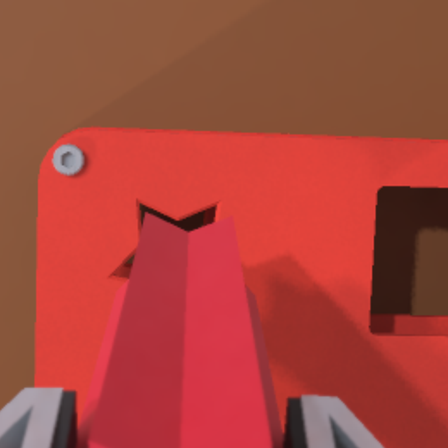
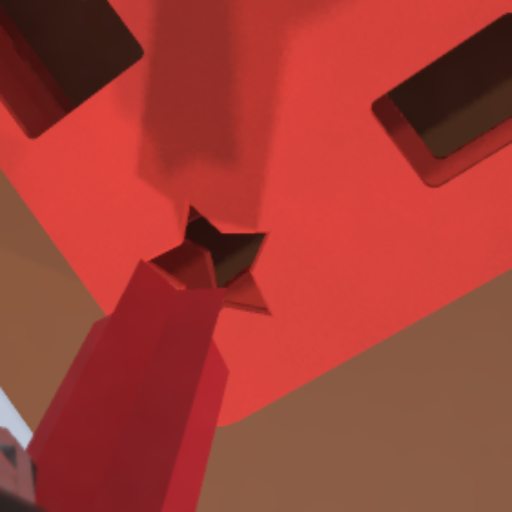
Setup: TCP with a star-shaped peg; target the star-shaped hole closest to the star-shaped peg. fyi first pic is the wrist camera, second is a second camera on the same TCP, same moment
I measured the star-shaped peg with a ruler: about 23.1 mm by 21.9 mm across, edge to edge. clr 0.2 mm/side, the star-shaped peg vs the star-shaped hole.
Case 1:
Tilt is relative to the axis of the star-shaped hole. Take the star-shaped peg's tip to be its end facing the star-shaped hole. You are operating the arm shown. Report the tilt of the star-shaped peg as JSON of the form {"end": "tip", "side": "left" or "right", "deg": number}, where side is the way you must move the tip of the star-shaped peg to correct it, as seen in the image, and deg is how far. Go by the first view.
{"end": "tip", "side": "left", "deg": 5}
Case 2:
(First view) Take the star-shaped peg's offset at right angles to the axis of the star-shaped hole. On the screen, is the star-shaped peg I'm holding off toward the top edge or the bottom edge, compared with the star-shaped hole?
top
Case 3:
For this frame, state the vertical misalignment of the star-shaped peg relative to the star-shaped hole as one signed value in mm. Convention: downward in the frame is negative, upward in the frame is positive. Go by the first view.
+1 mm
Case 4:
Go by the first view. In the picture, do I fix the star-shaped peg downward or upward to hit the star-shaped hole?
Fix it downward in the picture.
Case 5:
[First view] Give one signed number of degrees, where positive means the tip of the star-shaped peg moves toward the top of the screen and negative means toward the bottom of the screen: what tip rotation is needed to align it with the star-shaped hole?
-5
